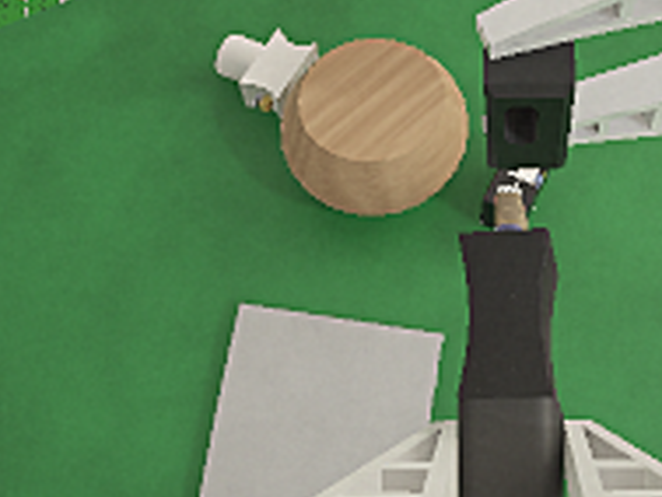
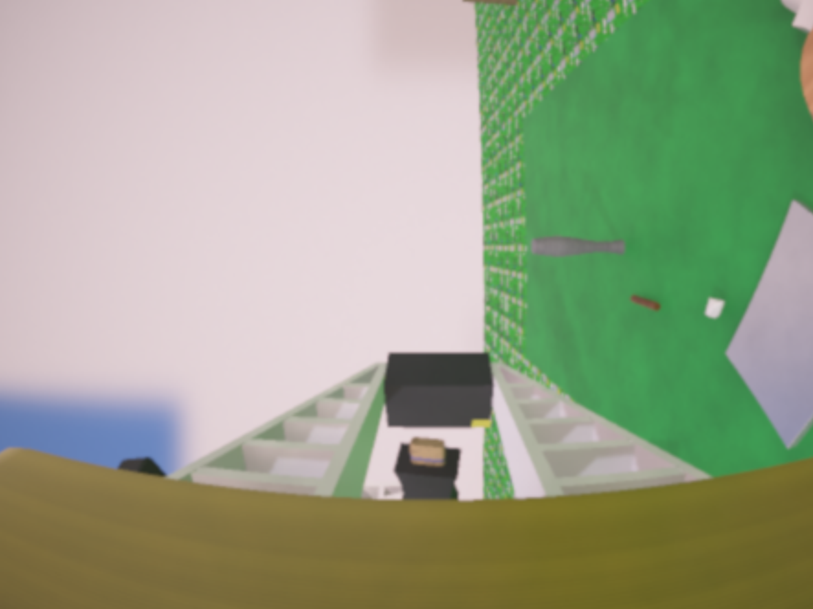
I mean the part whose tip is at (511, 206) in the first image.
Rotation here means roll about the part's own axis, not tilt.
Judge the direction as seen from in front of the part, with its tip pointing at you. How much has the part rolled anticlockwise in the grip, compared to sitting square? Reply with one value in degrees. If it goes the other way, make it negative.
-7
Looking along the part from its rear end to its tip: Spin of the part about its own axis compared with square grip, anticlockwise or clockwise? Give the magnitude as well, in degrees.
anticlockwise, 7 degrees
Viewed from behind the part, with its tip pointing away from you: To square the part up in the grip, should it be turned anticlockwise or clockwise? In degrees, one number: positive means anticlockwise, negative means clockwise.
-7
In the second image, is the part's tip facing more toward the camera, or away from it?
toward
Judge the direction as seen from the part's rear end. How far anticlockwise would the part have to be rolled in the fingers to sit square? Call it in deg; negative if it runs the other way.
-7
